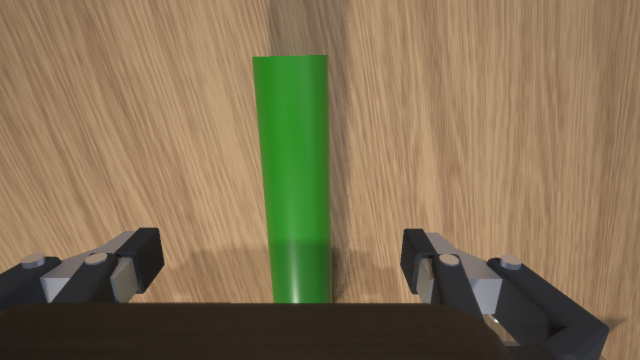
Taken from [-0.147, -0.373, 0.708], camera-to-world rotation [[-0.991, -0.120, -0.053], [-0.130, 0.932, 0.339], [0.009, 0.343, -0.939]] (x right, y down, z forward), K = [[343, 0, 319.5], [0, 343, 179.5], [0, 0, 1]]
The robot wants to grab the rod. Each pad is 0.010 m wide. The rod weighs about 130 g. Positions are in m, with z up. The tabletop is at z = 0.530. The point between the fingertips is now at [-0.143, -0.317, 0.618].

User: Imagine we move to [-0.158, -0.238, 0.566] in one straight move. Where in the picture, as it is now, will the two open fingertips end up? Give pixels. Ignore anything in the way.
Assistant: [236, 328] and [374, 328]

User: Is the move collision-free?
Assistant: Yes.
